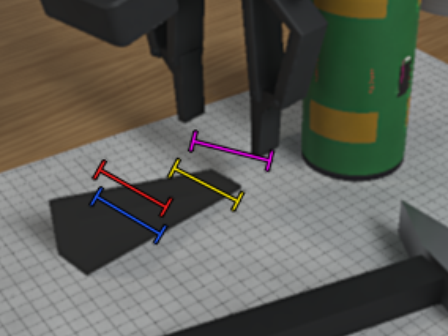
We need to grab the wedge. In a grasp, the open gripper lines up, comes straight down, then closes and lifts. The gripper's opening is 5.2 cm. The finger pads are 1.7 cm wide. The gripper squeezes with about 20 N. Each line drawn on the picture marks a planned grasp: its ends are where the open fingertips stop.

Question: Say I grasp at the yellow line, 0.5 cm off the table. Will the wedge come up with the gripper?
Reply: Yes
